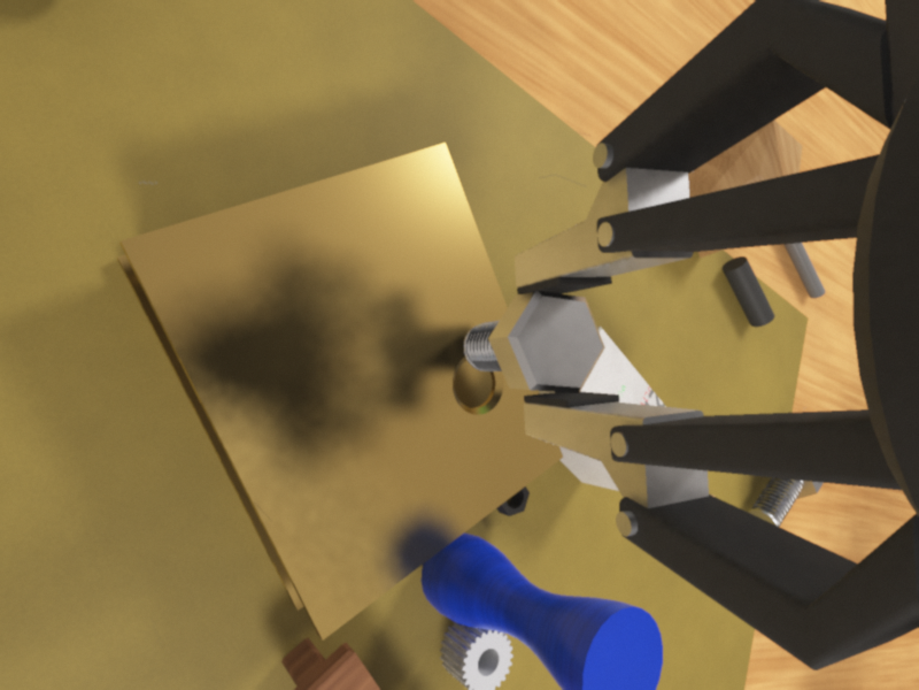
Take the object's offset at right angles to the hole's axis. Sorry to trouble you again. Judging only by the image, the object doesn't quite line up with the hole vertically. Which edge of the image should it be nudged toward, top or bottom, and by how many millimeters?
Bottom, 12 mm
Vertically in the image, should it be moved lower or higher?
Lower
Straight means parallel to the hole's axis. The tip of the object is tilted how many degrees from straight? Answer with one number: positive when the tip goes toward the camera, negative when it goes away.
-10°
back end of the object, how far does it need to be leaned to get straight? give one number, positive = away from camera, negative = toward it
+10°
